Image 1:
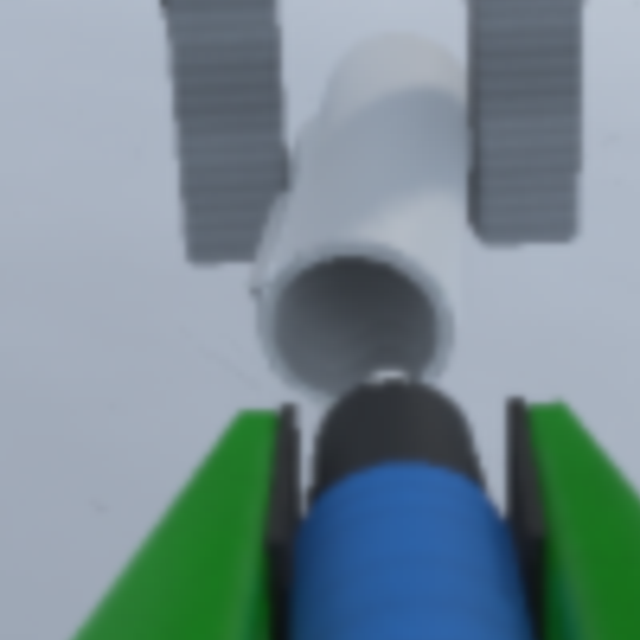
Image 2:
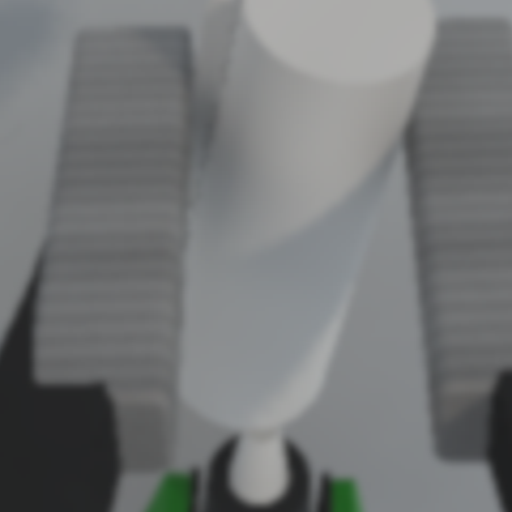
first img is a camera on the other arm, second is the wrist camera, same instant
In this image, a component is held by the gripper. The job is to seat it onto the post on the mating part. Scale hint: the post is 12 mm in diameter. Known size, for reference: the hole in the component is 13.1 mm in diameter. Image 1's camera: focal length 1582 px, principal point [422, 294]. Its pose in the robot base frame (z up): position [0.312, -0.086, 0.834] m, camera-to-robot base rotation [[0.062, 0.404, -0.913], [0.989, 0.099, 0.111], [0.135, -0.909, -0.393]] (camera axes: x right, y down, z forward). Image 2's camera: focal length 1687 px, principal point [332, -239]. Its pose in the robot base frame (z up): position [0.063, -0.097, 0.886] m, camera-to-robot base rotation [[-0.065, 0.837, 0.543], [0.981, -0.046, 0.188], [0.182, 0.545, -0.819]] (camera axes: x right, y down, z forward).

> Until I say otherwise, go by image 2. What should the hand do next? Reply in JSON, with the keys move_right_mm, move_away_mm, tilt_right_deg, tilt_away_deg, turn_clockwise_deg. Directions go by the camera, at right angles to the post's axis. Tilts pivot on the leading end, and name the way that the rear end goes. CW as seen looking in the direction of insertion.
{"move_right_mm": 2.2, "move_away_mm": 0.0, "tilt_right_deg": -7, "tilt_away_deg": 4, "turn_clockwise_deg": 0}
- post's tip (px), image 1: [388, 392]
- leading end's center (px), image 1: [355, 330]
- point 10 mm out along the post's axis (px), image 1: [382, 333]
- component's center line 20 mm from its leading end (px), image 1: [376, 220]
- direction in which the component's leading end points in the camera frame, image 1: [-0.06, 0.47, -0.88]
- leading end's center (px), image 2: [244, 356]
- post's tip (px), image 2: [262, 426]
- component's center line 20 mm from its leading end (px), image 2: [279, 229]
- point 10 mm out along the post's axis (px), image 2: [266, 363]
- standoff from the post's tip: 0.0108 m
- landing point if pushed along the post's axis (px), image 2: [240, 425]
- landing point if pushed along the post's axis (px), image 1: [358, 394]
